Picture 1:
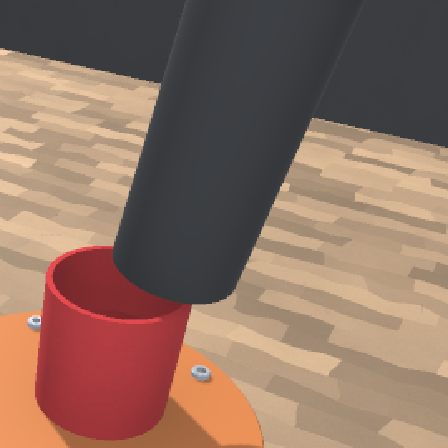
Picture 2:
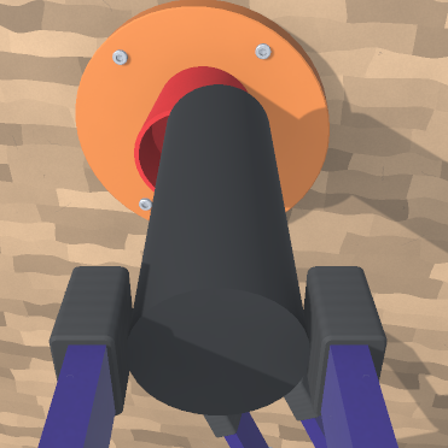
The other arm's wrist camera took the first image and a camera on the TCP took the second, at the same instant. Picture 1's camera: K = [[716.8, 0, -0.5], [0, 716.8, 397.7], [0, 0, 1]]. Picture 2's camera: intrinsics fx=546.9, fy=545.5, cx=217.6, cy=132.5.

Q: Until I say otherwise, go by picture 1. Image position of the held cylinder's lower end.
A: x=174, y=265
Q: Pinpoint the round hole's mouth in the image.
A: x=120, y=281
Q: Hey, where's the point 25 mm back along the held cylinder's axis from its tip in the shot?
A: x=209, y=170
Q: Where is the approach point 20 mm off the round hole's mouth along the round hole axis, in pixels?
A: x=134, y=203
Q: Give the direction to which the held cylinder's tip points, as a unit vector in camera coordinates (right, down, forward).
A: [-0.14, 0.71, 0.69]
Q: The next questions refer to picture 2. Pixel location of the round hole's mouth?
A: x=189, y=159
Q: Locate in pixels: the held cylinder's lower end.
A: x=218, y=132
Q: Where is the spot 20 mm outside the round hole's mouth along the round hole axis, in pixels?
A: x=178, y=195
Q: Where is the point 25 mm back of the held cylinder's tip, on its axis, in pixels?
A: x=218, y=177
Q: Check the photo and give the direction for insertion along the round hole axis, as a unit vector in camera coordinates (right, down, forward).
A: [0.12, -0.46, 0.88]
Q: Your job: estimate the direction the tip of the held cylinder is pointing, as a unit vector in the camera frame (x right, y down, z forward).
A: [0.00, -0.47, 0.88]
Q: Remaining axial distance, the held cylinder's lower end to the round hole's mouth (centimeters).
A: 0.20 cm
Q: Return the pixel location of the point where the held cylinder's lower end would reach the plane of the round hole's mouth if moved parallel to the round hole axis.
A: x=218, y=129
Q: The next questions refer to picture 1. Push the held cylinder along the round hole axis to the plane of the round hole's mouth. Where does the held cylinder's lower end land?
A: x=172, y=272
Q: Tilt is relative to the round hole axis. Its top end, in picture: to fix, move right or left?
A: left
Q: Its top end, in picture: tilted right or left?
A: right
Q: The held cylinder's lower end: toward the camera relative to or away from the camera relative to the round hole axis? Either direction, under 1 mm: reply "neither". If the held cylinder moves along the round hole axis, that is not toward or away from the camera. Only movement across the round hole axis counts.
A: Away
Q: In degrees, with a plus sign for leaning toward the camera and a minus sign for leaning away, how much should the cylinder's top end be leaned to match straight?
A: -2°
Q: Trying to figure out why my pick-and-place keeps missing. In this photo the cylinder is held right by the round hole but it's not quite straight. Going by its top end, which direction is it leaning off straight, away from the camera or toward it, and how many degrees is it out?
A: Toward the camera, 2°
